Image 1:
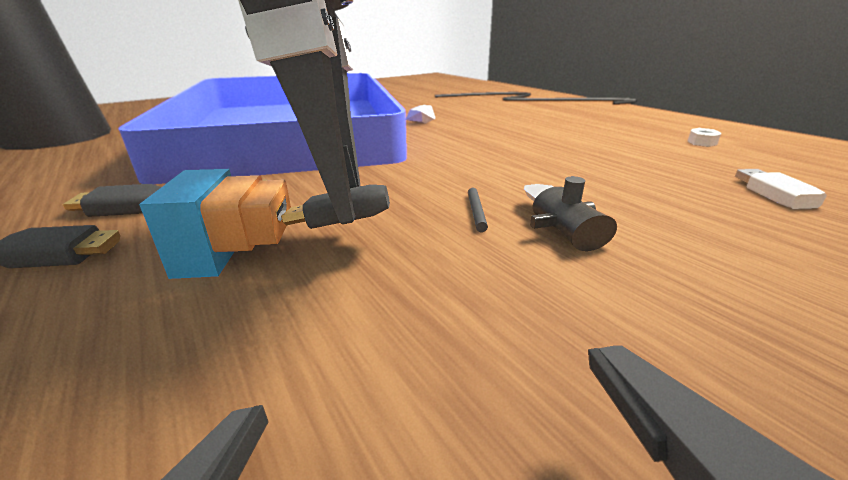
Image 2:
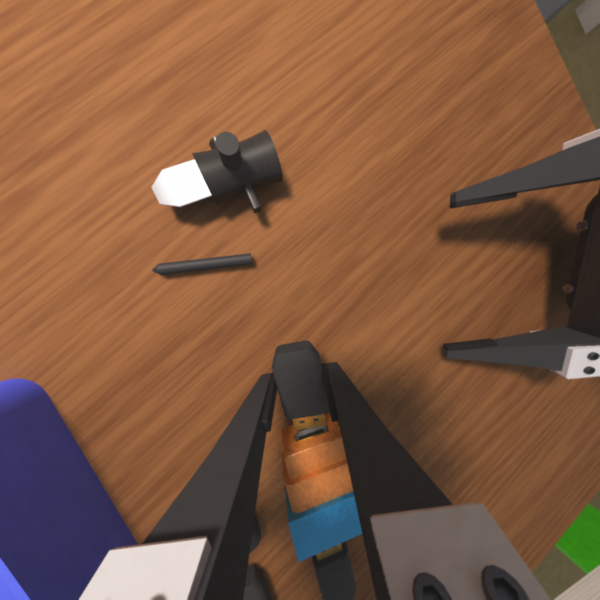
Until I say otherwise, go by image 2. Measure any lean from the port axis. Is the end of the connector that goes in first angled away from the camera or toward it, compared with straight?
away

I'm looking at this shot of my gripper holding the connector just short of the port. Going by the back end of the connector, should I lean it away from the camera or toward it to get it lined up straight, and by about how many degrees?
Away from the camera, 9.7°

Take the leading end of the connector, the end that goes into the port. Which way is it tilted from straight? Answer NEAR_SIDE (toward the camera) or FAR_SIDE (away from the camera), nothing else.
FAR_SIDE

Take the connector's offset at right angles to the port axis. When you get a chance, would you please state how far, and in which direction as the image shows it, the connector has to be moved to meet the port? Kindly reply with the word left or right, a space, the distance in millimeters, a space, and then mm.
left 1 mm

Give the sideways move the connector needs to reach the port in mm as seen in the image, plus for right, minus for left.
-1 mm

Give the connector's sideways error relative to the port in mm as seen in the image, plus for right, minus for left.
+1 mm

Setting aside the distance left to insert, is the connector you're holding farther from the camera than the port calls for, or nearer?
Farther

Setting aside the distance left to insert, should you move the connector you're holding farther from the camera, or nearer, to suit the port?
Nearer

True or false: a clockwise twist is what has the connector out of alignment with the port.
True

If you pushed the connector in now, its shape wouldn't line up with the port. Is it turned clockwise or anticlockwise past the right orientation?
It's turned clockwise past it.

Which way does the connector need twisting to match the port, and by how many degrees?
Counterclockwise, 12.1°
